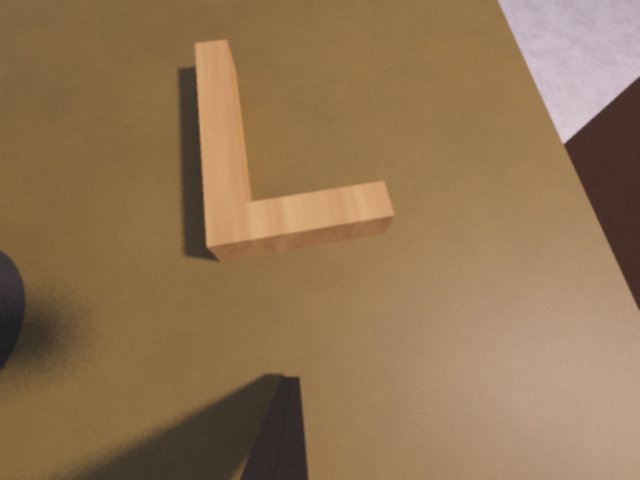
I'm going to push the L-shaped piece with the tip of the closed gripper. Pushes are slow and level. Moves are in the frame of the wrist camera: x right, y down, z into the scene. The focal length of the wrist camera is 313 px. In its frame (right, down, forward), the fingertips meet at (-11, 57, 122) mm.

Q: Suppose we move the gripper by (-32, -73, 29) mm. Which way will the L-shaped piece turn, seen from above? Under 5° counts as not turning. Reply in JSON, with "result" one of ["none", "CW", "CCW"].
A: {"result": "CW"}
